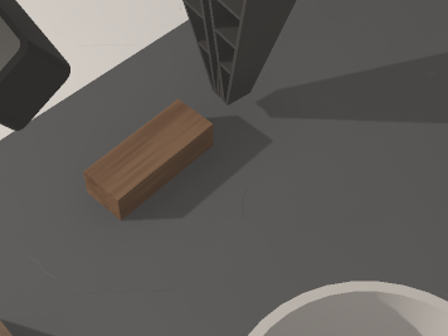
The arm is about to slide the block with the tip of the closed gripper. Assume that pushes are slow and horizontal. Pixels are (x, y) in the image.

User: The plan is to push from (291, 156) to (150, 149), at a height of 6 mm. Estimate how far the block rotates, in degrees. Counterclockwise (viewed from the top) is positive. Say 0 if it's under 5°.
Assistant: 42
